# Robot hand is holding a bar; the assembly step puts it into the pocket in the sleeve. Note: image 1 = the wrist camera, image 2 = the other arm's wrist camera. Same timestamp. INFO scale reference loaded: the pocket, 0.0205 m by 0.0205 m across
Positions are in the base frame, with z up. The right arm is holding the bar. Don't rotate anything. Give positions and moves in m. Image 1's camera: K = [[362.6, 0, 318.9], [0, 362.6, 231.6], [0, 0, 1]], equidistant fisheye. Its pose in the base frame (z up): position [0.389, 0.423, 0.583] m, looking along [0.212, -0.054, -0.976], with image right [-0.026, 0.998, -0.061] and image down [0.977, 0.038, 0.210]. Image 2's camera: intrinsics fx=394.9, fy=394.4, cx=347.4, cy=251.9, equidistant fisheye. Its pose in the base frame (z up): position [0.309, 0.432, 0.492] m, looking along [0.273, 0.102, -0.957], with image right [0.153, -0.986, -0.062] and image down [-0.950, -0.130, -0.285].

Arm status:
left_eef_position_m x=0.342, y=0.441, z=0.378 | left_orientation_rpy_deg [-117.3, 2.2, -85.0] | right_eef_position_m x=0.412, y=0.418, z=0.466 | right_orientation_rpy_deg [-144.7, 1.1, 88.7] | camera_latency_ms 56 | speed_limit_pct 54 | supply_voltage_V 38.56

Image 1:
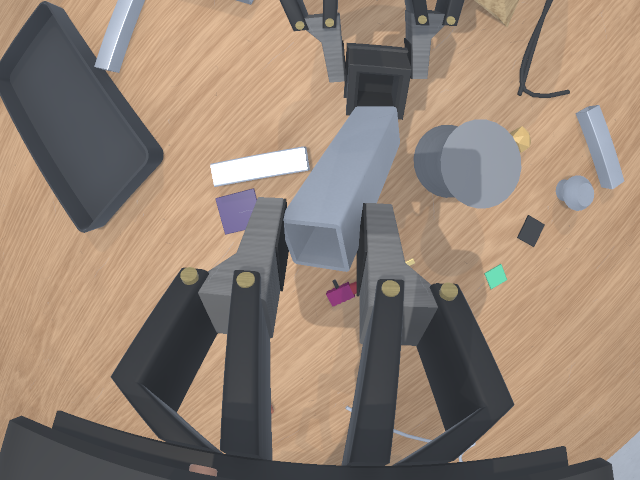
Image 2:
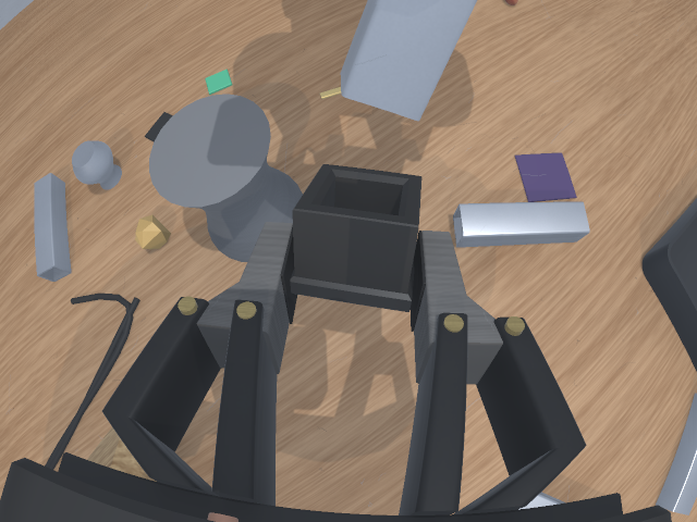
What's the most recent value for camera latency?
56 ms

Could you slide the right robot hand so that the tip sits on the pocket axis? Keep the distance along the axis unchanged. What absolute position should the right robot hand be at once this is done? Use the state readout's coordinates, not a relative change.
x=0.410, y=0.419, z=0.468

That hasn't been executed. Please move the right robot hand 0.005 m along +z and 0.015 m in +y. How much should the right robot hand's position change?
x=0.000, y=0.015, z=0.005
